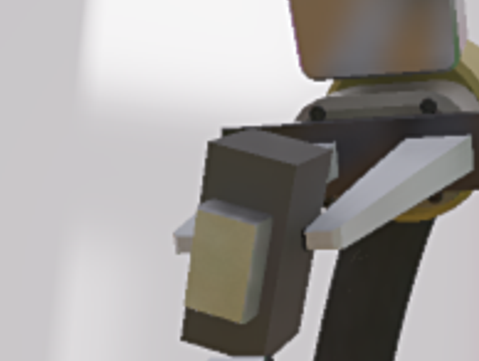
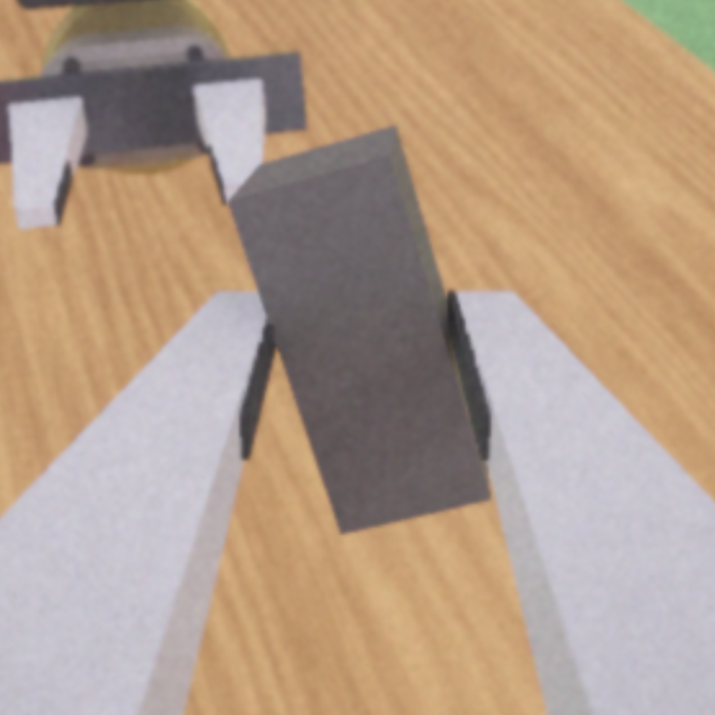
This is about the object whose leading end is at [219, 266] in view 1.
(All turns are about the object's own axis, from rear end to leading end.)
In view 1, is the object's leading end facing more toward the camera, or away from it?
Toward

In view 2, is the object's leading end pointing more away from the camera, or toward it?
Away

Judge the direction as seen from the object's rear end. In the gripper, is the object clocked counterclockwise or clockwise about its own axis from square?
Counterclockwise
